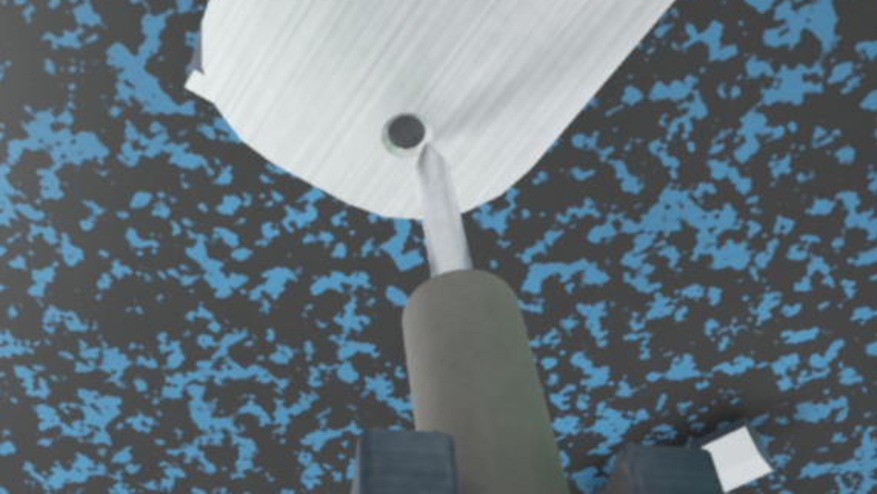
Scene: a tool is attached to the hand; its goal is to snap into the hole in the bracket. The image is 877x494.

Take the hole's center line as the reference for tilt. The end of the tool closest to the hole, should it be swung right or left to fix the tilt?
It should be swung right.
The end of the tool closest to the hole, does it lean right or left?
It leans left.
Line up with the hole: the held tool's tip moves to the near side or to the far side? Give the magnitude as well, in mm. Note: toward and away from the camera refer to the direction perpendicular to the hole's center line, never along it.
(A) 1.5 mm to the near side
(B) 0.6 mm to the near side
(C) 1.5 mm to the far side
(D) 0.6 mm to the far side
A
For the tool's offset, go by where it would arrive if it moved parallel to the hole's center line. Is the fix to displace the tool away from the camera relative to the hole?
No
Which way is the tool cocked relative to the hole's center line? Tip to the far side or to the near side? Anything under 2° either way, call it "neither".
neither
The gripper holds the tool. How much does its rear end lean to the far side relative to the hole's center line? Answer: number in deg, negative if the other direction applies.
-1
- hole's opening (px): (406,135)
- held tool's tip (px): (426,144)
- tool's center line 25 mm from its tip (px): (446,243)
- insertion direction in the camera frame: [0.00, -0.66, 0.75]
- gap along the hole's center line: 0.2 mm
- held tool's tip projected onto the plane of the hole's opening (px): (426,143)
